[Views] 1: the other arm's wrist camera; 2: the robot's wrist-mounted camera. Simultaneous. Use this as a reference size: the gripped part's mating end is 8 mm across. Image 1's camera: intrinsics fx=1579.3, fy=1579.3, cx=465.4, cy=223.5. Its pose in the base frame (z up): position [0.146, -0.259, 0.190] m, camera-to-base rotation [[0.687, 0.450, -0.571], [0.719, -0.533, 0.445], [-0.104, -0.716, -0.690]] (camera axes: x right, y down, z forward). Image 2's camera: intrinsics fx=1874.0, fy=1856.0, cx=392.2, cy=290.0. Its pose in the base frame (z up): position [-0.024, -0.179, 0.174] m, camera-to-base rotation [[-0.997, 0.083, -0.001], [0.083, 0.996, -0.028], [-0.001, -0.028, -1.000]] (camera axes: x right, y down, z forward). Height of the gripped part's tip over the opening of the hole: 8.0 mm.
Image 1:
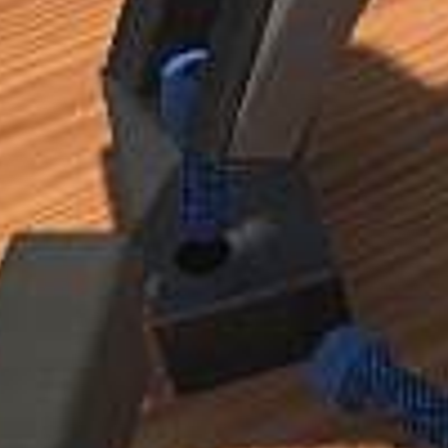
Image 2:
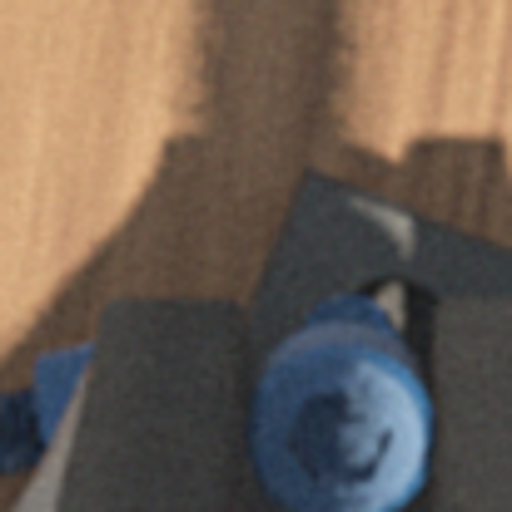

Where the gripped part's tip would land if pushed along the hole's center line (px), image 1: (218, 262)
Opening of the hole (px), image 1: (203, 253)
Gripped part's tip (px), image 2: (349, 341)
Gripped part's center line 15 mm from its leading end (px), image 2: (344, 388)
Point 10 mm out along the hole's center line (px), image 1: (189, 208)

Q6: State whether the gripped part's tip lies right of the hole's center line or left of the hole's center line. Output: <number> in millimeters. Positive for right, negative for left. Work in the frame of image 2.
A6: -3.4

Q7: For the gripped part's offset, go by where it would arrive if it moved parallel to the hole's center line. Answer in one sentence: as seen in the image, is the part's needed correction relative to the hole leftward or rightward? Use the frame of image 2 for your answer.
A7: Its needed correction is rightward.

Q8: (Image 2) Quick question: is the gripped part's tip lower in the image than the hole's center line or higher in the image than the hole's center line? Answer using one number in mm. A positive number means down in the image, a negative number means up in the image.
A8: 0.8

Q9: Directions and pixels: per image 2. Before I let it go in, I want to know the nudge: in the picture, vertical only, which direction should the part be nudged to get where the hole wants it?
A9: Up
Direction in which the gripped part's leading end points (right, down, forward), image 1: [-0.08, 0.81, 0.58]
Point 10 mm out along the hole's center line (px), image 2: (392, 331)
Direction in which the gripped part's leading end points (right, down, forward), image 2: [0.00, -0.20, 0.98]

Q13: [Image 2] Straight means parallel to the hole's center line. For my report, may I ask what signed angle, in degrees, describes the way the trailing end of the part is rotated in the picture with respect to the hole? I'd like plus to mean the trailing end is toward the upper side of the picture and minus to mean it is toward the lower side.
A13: -13°

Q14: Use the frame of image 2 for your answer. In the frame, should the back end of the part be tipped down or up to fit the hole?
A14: up

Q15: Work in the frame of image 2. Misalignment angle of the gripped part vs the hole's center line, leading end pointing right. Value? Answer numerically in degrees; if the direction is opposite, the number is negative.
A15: 0
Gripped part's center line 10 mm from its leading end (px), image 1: (206, 172)
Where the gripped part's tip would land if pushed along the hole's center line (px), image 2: (352, 341)
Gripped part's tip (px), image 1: (207, 225)
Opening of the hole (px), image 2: (392, 331)
